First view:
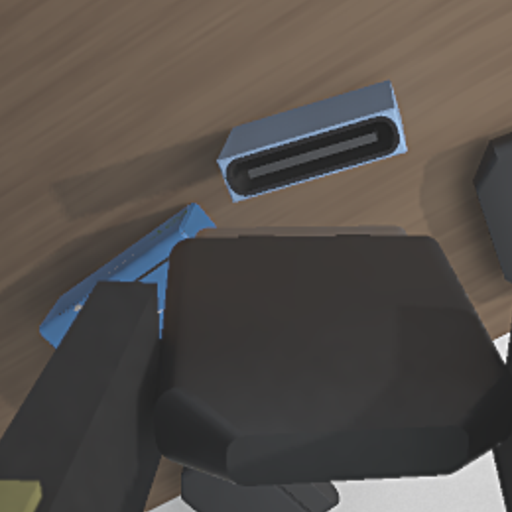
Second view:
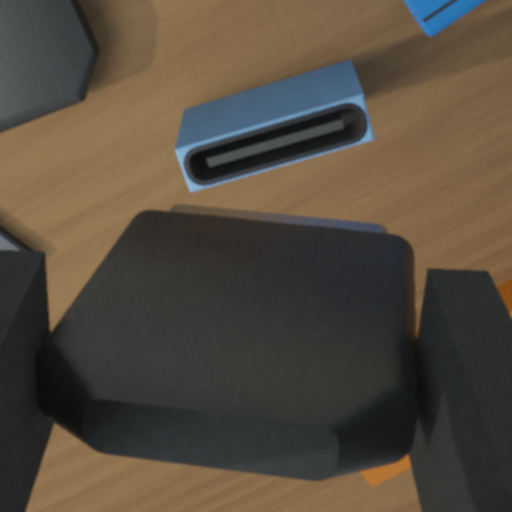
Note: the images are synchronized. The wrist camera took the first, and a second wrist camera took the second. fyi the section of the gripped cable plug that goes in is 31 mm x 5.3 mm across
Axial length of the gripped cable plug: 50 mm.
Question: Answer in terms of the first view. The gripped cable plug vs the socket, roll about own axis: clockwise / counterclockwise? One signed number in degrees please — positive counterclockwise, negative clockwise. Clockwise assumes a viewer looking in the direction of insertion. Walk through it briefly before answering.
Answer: Across its tip, its midline runs from (194, 244) to (406, 241)
Matched to the socket, that would run from (202, 276) to (403, 208)
So it's rolled about 20° clockwise
Answer: -20
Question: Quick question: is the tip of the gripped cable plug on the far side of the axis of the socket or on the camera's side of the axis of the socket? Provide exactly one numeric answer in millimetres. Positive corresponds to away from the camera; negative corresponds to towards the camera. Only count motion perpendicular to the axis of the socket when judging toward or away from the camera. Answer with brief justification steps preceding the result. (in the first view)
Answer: The first view: tip at (302, 242), socket at (311, 156)
The second view: tip at (277, 230), socket at (274, 145)
Let g be the gap along the axis, d the offset away from the first view's camera, and s the offset to the right in the first view
s ≈ 0.6 mm
In the first view it looks 12.3 mm out along the axis: 0.29 g + 0.96 d - 0.01 s = 12.3
In the second view it looks 11.7 mm out along the axis: 0.33 g - 0.92 d - 0.22 s = 11.7
Solving: g = 38.9 mm, d = 1.1 mm
Answer: 1.1
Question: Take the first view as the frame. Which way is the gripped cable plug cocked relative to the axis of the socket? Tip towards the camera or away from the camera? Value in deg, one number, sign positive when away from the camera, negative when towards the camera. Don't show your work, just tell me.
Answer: -1
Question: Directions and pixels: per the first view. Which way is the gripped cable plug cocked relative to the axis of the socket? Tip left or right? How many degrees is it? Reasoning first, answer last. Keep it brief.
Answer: Tip at (302, 242)
50 mm back along its center line: (349, 455)
If it were straight, that would be at (273, 444)
The difference has a component of 77.8 px right
At about 10.52 px/mm, that's 77.8 / 10.52 = 7.4 mm
Its rear end leans asin(7.4 / 50) = 9° that way, so its tip points left
Answer: 9° left
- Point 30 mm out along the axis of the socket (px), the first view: (302, 213)
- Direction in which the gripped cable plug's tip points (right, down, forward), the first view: [-0.15, -0.48, 0.86]
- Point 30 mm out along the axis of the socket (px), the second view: (278, 212)
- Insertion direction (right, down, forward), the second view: [0.00, -0.47, 0.88]
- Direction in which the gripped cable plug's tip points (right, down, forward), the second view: [0.14, -0.43, 0.89]
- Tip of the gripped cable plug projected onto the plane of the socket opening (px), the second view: (272, 139)
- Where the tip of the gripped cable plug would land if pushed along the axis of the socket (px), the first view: (314, 162)
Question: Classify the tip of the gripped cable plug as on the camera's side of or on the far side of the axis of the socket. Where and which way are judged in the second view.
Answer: Camera's side
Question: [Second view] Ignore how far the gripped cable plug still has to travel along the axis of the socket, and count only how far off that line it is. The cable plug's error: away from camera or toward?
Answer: Toward the camera.
